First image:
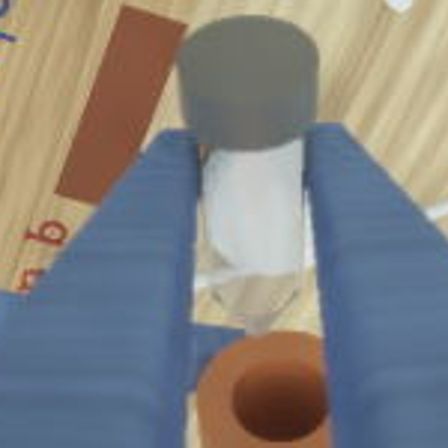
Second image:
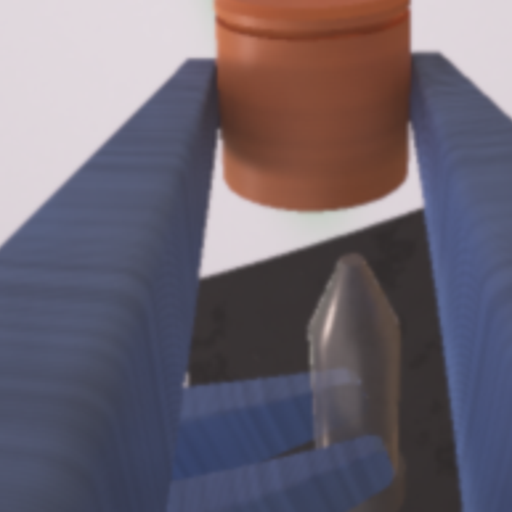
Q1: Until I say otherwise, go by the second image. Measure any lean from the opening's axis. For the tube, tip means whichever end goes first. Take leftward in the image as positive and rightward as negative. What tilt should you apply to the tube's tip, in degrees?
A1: -2°

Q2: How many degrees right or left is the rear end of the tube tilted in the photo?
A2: 2° right.

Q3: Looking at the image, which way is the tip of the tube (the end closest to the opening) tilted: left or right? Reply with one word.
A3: left

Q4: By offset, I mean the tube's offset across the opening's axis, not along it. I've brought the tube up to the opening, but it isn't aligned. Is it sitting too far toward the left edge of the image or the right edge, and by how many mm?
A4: The right edge, 5 mm

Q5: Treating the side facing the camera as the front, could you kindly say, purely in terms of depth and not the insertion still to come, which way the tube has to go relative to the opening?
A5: Toward the back

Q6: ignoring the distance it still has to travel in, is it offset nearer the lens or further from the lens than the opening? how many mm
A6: nearer the lens, 3 mm

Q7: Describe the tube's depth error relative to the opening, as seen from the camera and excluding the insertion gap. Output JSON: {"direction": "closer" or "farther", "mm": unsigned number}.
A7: {"direction": "closer", "mm": 3}
